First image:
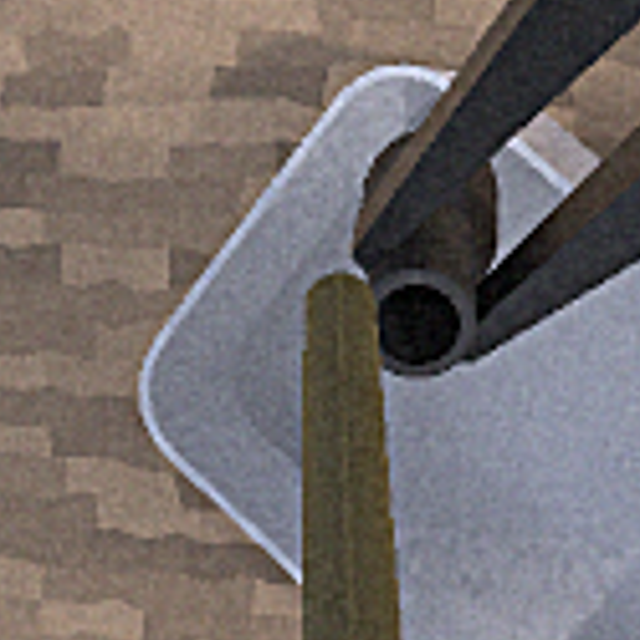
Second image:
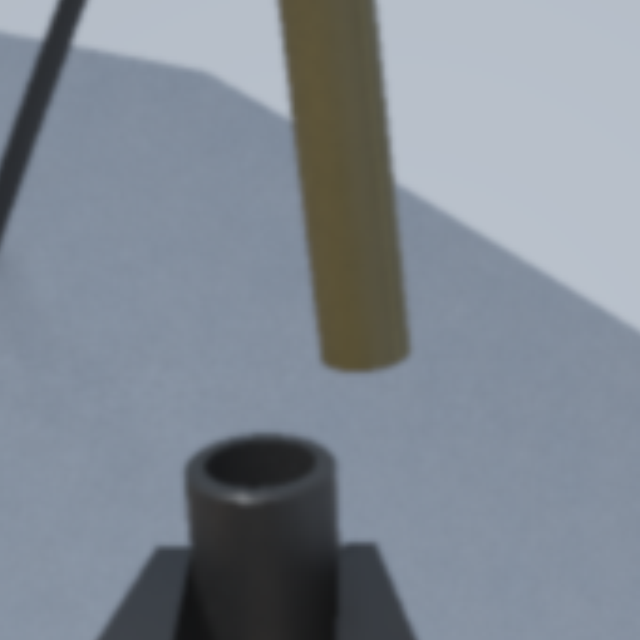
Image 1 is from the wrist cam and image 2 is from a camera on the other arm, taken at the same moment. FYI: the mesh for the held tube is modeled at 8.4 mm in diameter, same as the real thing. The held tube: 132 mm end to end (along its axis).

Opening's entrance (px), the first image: [416, 325]
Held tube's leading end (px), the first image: [339, 305]
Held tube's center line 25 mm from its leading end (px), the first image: [342, 385]
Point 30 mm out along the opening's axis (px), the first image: [407, 413]
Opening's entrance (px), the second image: [260, 463]
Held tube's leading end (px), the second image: [365, 353]
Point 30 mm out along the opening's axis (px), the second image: [243, 150]
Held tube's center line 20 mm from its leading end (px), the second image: [342, 145]
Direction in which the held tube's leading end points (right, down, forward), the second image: [0.10, 0.89, 0.46]
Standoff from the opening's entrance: 9.9 mm
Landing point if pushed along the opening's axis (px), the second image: [368, 451]
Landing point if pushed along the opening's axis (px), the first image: [345, 280]
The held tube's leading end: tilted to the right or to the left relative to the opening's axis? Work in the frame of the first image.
Left
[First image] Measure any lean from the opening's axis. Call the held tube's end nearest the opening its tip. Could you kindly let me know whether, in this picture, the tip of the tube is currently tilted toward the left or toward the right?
The tip is tilted toward the left.
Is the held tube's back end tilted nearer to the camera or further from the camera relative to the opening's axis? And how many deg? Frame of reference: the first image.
1° further
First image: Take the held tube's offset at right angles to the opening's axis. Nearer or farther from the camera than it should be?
nearer
